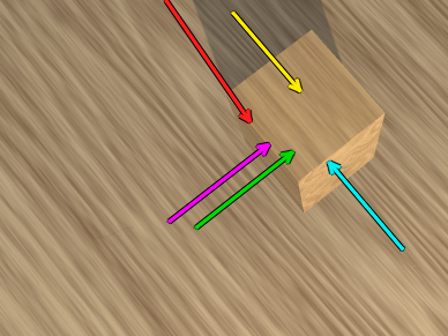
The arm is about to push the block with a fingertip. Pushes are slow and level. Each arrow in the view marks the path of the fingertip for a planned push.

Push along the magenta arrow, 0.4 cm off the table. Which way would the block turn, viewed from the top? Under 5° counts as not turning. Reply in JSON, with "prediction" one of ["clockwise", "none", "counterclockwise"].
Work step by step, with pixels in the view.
The push goes from [169, 221] to [268, 144].
In the view, it goes mostly right.
The center of mass is at [307, 129]. Projected to the push's height, it's at [309, 147].
The push's line passes above the center of mass.
Pushing right, above the center of mass, turns it clockwise.
Answer: {"prediction": "clockwise"}
